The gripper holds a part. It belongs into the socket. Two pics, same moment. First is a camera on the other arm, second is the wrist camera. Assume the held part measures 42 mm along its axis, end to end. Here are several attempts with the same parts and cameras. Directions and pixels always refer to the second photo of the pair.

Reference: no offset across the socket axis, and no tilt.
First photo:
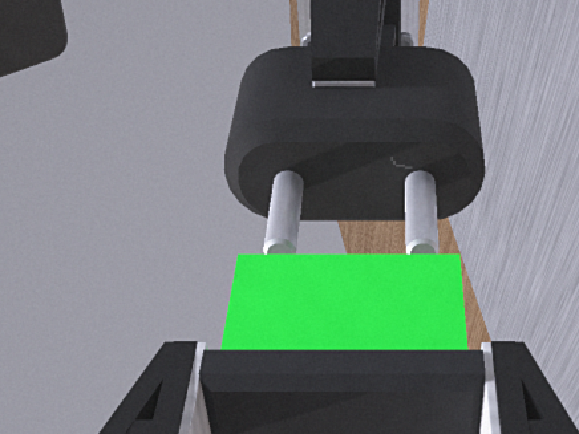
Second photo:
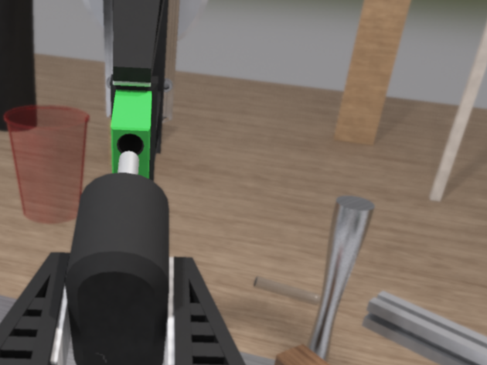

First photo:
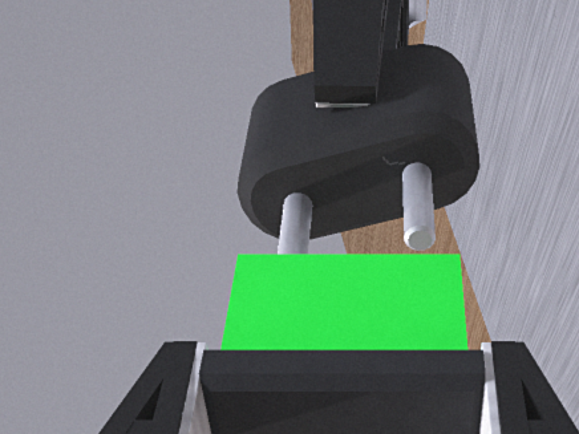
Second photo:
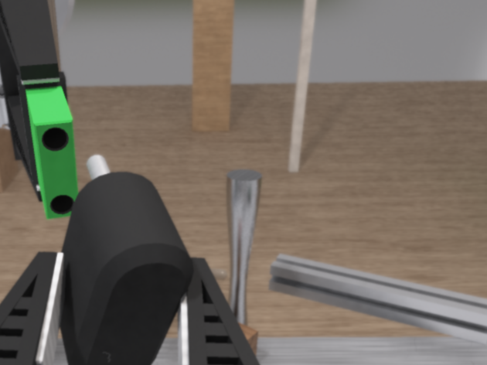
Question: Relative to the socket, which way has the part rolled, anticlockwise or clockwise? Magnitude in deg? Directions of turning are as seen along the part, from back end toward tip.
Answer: 16° clockwise

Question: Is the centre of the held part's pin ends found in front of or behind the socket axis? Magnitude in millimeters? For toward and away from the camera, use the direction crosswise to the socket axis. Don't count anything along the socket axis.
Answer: 1 mm behind

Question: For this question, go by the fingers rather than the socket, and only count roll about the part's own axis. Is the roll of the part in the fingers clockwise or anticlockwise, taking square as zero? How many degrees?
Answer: 16° clockwise

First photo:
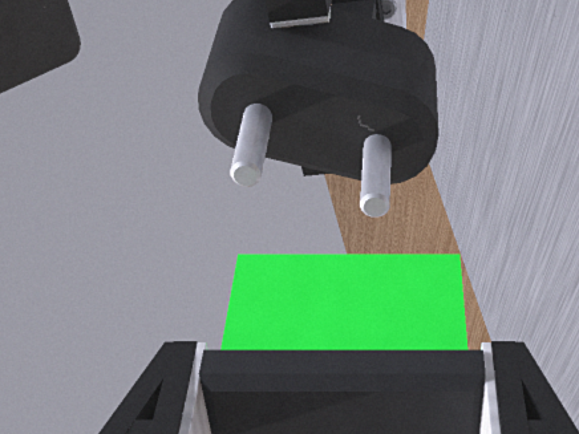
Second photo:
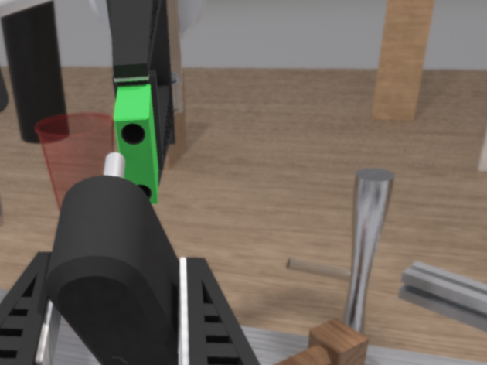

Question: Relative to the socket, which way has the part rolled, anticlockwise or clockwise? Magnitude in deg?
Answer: 16° anticlockwise

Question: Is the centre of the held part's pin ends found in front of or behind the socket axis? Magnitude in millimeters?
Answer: 6 mm in front

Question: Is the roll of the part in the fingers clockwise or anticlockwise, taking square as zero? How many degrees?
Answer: 23° anticlockwise
